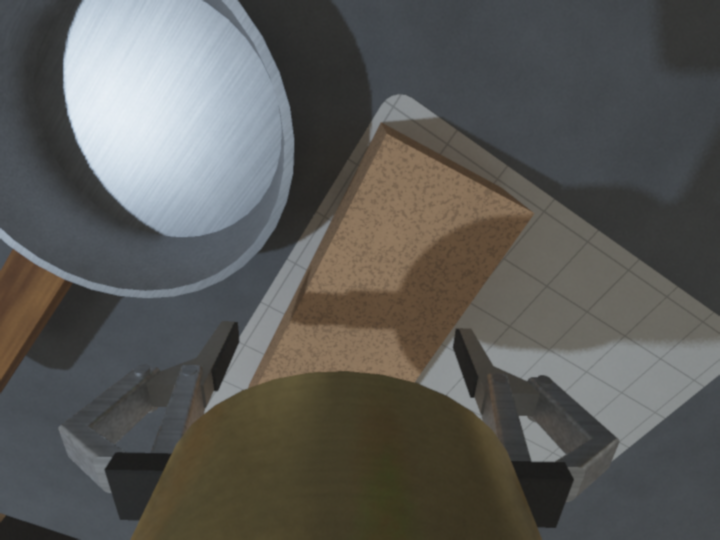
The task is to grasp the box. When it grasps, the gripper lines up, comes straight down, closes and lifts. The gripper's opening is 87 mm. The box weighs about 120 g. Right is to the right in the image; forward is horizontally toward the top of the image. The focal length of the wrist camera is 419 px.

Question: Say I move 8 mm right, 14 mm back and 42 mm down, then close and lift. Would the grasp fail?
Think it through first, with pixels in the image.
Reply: Open fingertips: (278, 309) and (448, 314)
Their height above the table: 18 mm
Way in: clear.
The fingers overlap it by 24 mm from their tips.
Width at the pads: 77 mm
Once gripped, the pads press on it about 25° from head-on.
Weight: about 120 g
Center of mass: (362, 316), 1 mm horizontally from the middle of where it's gripped
The pads can hold that.
Answer: No.
